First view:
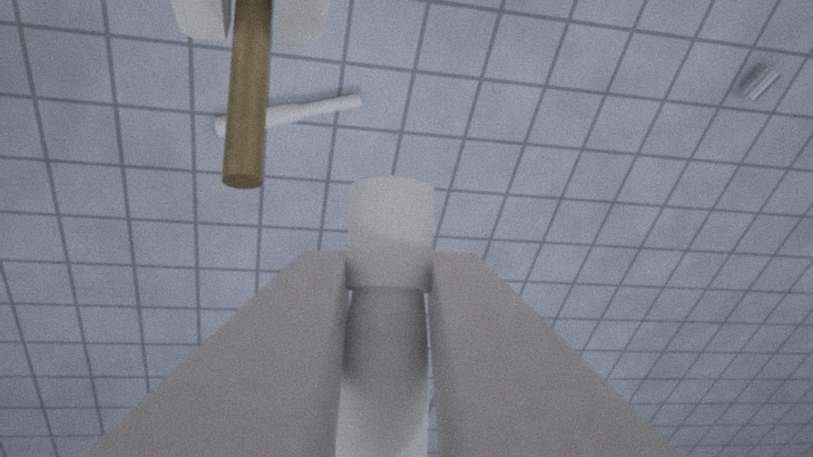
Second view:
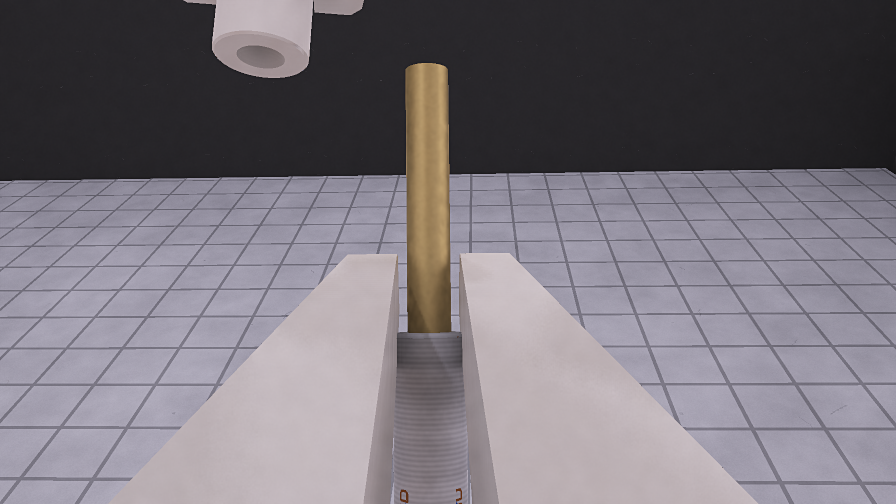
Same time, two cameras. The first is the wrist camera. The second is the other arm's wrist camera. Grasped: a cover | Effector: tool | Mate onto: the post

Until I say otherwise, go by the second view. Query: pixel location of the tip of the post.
(426, 70)

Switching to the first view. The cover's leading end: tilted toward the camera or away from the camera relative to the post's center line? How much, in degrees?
Toward, 7°

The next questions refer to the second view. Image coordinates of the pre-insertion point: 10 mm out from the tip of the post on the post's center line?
(426, 1)

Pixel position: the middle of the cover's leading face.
(260, 57)

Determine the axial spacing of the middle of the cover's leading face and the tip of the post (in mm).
1 mm

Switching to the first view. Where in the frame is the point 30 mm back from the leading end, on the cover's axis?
(383, 390)

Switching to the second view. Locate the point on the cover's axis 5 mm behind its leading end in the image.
(263, 24)

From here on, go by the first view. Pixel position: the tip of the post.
(242, 181)

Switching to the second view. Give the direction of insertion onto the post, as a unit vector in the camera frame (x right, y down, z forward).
[0.01, 1.00, -0.08]

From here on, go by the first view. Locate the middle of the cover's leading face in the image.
(392, 186)

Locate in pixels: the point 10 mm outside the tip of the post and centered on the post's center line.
(238, 245)

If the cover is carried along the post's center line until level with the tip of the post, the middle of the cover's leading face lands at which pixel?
(392, 181)

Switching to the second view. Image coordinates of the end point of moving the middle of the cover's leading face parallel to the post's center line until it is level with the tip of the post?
(260, 64)

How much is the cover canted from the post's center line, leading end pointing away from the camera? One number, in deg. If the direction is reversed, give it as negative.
-7

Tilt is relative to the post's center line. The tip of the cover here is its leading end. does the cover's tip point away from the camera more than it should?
no
